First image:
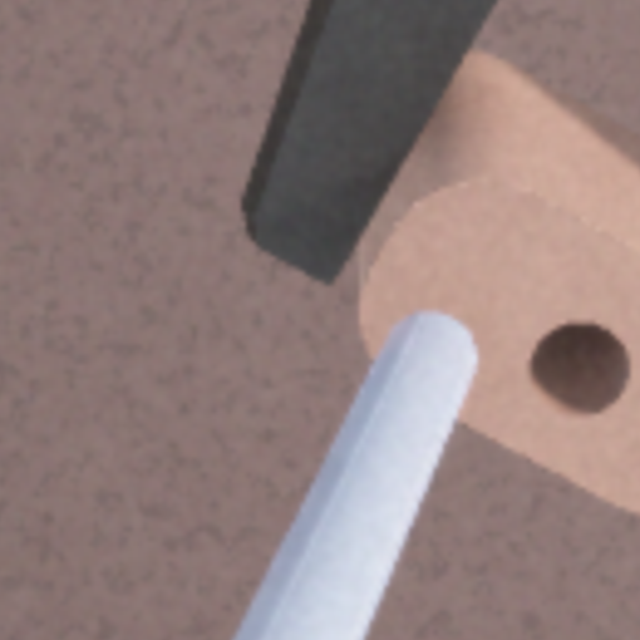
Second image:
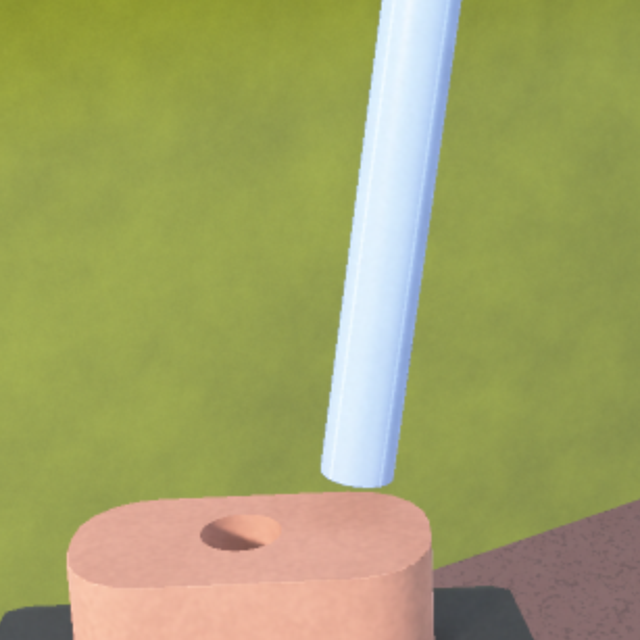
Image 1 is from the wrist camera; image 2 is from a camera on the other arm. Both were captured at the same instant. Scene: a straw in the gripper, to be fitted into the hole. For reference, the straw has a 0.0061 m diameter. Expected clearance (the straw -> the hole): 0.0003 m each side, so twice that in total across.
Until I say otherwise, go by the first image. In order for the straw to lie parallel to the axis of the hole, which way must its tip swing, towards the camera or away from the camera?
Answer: towards
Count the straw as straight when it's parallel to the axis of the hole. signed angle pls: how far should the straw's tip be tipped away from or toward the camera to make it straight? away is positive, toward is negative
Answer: -3°
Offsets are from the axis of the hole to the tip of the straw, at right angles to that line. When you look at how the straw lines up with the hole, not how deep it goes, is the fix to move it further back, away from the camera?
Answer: Yes
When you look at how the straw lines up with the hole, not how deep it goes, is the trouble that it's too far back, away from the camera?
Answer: No
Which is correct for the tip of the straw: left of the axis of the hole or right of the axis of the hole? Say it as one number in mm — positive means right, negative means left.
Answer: -10
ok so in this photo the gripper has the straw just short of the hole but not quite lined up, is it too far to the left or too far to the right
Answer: too far to the left
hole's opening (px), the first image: (579, 369)
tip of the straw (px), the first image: (430, 356)
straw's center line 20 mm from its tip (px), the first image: (381, 461)
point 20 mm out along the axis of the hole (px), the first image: (602, 485)
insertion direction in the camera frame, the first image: [0.00, -0.34, 0.94]
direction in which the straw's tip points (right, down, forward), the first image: [0.17, -0.30, 0.94]
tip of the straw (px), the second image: (356, 473)
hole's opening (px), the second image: (240, 532)
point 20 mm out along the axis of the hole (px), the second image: (226, 299)
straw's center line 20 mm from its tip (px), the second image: (388, 240)
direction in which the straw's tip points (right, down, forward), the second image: [-0.13, 0.97, 0.22]
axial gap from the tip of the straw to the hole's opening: 3 mm
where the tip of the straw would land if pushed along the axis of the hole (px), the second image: (358, 510)
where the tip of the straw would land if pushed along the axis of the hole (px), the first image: (428, 338)
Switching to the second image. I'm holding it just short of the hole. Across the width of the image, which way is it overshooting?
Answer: To the right.
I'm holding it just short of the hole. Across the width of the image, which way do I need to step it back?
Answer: To the left.
